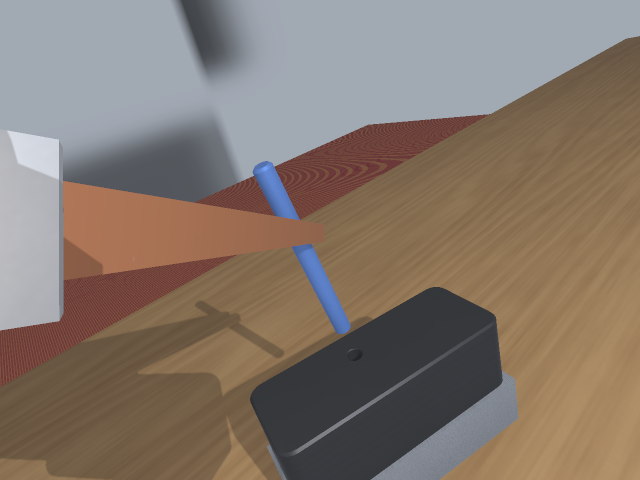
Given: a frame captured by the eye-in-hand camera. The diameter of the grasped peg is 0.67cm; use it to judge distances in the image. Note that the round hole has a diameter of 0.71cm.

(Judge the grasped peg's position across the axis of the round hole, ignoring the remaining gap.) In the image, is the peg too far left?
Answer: Yes

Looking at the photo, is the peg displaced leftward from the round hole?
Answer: Yes

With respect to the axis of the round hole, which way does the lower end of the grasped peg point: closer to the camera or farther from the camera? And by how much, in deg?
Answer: Farther, 9°

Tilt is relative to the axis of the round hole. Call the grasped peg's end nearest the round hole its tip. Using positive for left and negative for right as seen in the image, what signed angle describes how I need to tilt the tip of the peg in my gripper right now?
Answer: 7°

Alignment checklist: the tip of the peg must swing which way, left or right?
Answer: left

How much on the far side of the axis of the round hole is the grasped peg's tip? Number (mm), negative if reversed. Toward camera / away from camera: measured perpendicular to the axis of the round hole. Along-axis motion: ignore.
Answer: +1.0
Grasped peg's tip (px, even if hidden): [343, 328]
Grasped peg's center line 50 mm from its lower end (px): [295, 233]
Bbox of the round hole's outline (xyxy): [346, 348, 362, 360]
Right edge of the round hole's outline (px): [362, 352]
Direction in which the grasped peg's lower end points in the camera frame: [0.36, 0.77, 0.53]
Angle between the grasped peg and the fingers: 51°

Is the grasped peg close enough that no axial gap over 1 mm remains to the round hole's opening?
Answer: No
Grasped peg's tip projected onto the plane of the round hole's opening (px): [351, 354]
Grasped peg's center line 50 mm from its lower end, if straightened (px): [310, 217]
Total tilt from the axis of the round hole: 11°
